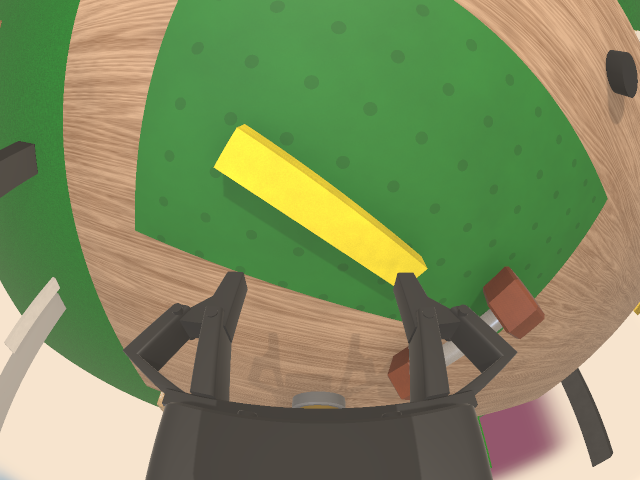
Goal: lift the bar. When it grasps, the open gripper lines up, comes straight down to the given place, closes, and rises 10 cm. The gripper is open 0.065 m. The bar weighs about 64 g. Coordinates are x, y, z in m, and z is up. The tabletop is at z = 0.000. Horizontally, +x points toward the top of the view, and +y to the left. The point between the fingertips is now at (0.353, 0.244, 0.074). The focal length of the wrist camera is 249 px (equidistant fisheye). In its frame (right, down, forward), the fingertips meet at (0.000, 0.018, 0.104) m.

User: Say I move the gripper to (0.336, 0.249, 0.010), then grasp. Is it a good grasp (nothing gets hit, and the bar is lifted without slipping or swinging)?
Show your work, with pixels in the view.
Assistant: Open fingertips: (265, 235) and (360, 235)
Their height above the table: 0.010 m
Way in: a finger hits the bar at (373, 233).
Answer: No.
